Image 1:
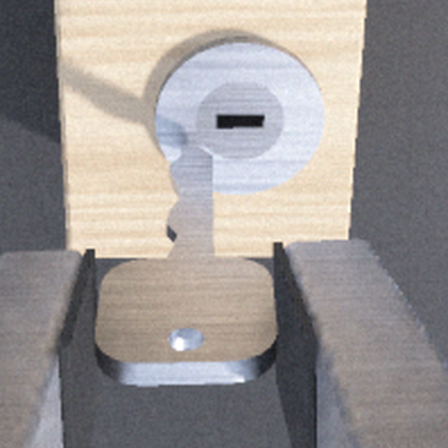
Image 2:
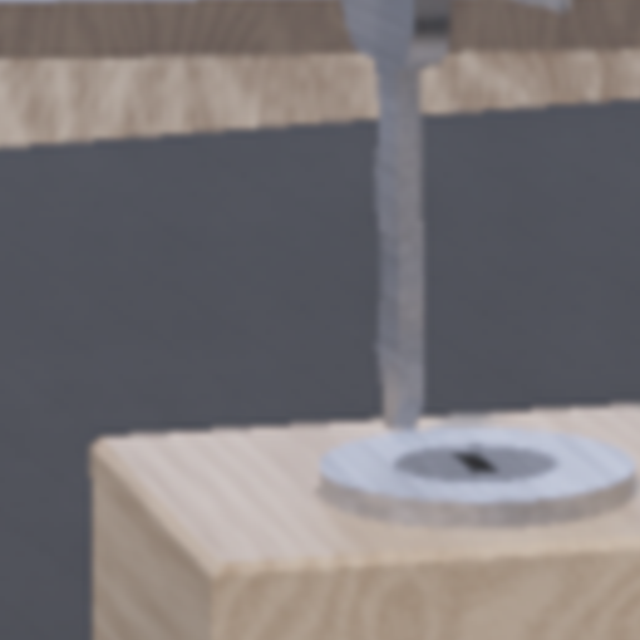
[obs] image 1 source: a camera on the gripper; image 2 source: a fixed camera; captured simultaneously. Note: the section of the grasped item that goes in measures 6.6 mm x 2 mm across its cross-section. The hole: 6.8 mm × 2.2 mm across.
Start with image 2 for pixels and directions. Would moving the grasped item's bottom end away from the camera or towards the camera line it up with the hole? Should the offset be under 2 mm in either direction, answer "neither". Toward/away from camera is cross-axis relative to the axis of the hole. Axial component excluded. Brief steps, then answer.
Image 2: tip at [400, 428], hole at [476, 463]
Image 1: tip at [188, 151], hole at [240, 121]
Let g be the gap along the axis, d the offset away from image 2's camera, and s the offset to the right in image 2
s ≈ -5.8 mm
In image 2 it looks 2.8 mm out along the axis: 0.97 g + 0.24 d = 2.8
In image 1 it looks -7.8 mm across the axis (right is positive): -0.92 d + 0.39 s = -7.8
Solving: g = 1.4 mm, d = 6.0 mm
Answer: Towards

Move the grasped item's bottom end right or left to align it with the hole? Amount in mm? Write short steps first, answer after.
Tip at [400, 428], hole at [476, 463]
Gap along the axis ≈ 1.4 mm
Pushed straight in, it lands at [400, 445]
Its miss has a component of 76.0 px left
Scale that way ≈ 13.02 px/mm
Offset = 76.0 / 13.02 = 5.8 mm
Answer: Right, 5.8 mm

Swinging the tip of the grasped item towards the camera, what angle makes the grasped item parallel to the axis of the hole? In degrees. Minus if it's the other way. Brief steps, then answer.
If it were straight, the grasped item would be seen about 77° from end-on
It's seen about 78° from end-on
Its rear end leans 78 - 77 = 1° away from the camera, so its tip points towards the camera
Answer: -1

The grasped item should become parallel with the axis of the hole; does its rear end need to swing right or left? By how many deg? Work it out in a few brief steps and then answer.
Tip at [400, 428]
30 mm back along its center line: [395, 52]
If it were straight, that would be at [400, 54]
The difference has a component of 4.9 px left
At about 13.1 px/mm, that's 4.9 / 13.1 = 0.4 mm
Its rear end leans asin(0.4 / 30) = 1° that way, so its tip points right
Answer: Right, 1°
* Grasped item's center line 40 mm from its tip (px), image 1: [186, 320]
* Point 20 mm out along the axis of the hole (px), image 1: [249, 191]
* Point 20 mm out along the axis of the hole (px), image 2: [477, 212]
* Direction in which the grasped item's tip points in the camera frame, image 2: [0.06, 0.97, 0.22]
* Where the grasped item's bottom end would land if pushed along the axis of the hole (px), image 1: [188, 147]

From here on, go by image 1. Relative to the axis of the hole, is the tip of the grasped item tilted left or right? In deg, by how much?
Right, 2°
